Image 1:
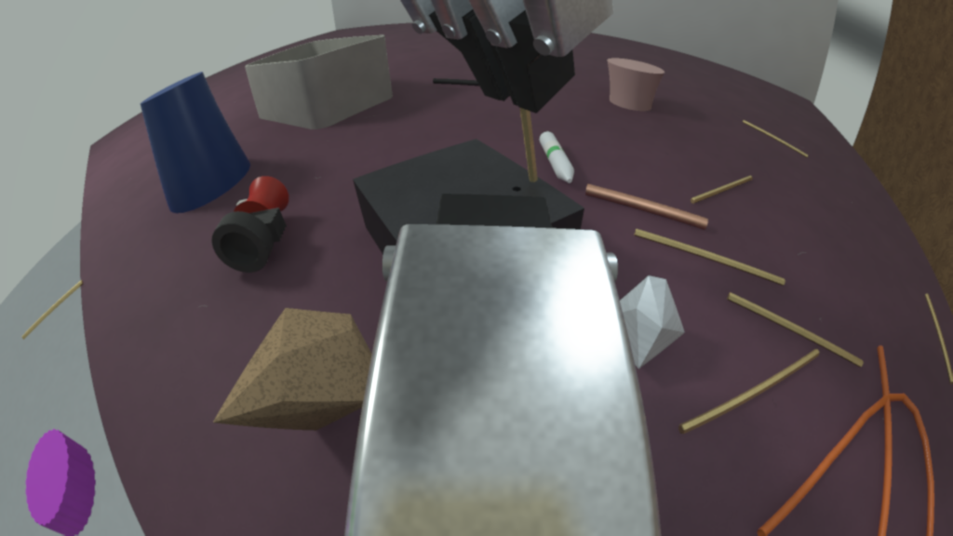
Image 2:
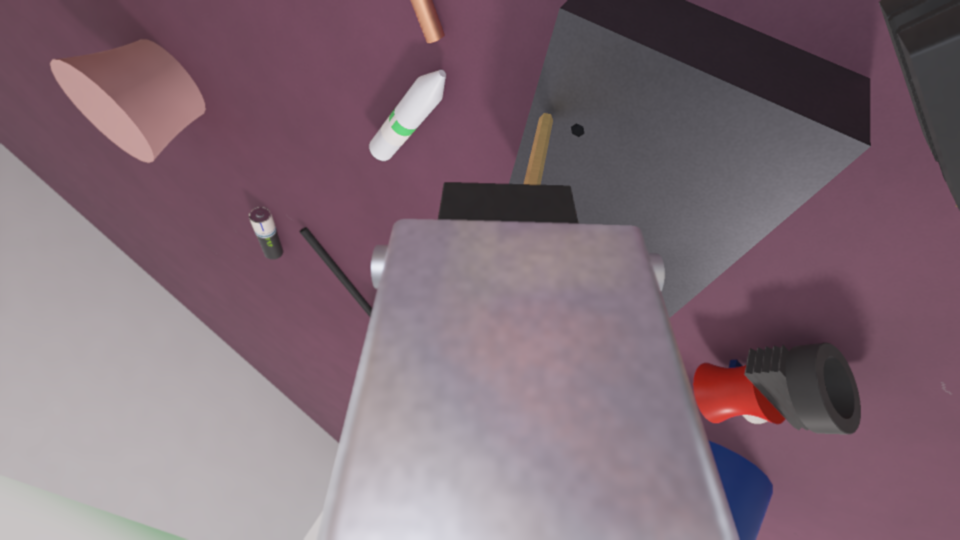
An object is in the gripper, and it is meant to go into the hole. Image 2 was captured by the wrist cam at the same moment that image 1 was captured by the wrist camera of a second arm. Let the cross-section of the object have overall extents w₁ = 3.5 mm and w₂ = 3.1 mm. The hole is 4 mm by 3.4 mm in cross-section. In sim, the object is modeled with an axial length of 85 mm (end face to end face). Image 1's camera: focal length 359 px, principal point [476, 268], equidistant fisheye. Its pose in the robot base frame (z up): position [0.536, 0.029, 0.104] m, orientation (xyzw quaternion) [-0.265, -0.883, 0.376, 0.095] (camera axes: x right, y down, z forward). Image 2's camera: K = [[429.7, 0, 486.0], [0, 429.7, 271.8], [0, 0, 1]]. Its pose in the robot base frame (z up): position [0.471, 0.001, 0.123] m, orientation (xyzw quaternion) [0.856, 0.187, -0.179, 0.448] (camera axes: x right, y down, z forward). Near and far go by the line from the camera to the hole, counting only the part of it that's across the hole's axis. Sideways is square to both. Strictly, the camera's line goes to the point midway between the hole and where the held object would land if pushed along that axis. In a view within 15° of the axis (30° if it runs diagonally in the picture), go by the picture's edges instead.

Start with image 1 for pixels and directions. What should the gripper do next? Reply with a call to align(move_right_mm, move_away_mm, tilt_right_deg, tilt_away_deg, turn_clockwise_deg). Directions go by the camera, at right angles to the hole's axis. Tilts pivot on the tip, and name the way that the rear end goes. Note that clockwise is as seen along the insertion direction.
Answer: align(-6.5, -5.1, 7, 15, 6)
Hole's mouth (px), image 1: [516, 188]
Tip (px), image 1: [533, 179]
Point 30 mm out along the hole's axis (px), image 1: [519, 118]
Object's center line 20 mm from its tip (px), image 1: [528, 142]
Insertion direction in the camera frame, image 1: [0.03, 0.71, 0.70]
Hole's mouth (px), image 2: [577, 130]
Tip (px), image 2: [546, 118]
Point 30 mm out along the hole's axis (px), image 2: [527, 202]
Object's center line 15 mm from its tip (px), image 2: [539, 151]
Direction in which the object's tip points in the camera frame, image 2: [0.20, -0.74, 0.65]
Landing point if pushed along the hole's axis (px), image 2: [549, 115]
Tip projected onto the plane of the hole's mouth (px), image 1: [533, 183]
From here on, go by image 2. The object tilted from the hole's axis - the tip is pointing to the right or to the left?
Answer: Left
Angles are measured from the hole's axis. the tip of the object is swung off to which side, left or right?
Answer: left
